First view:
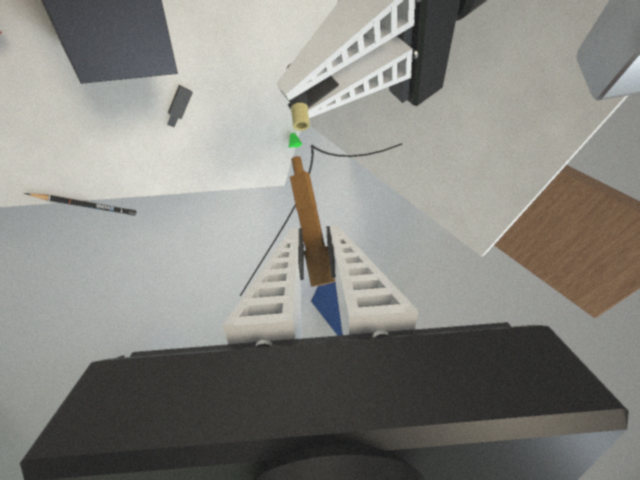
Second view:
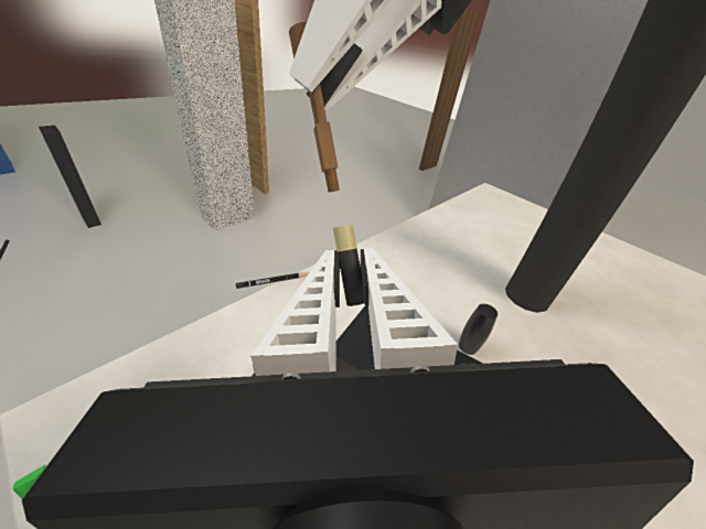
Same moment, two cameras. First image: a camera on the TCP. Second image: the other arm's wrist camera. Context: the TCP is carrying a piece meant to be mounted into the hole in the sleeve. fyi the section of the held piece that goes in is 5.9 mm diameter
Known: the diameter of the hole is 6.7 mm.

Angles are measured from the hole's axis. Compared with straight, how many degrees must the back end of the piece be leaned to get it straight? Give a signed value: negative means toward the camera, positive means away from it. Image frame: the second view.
+6°
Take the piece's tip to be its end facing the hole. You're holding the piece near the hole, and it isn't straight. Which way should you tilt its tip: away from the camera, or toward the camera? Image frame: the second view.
toward
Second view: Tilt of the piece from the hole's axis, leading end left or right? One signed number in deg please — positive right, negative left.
+1
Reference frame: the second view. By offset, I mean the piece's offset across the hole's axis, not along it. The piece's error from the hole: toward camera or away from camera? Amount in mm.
Away from camera, 6 mm.
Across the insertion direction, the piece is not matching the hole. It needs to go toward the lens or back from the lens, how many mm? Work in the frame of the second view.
Toward the lens, 6 mm.
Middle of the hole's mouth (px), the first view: (301, 126)
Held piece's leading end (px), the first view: (296, 158)
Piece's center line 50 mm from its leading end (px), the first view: (314, 242)
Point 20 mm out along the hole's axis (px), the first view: (305, 158)
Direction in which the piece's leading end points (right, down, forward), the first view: [-0.21, -0.96, 0.18]
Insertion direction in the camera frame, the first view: [-0.11, -0.98, 0.18]
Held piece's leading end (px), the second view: (333, 191)
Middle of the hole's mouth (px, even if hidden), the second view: (342, 226)
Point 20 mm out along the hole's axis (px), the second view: (335, 184)
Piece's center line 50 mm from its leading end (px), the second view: (313, 83)
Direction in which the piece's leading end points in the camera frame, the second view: [0.18, 0.97, 0.16]
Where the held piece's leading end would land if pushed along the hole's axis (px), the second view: (340, 227)
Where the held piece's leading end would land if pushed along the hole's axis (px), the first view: (292, 129)
